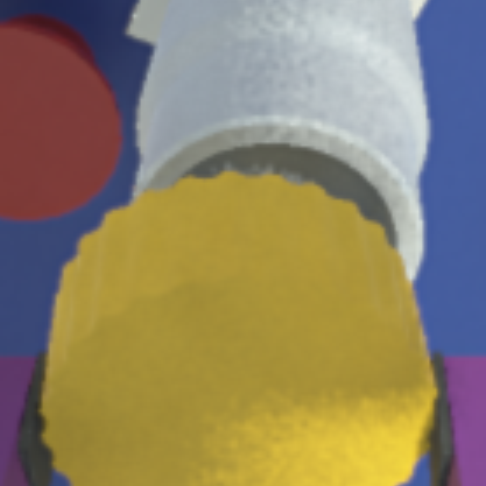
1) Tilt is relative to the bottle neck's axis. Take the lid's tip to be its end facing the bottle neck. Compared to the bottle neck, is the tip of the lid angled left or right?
Left.
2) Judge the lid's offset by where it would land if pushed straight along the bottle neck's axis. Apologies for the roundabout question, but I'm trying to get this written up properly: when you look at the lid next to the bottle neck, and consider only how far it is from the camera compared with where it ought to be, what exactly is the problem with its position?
It's too far from the camera
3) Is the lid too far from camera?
Yes
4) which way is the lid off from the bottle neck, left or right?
left
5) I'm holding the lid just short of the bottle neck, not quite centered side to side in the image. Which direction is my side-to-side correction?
Rightward.
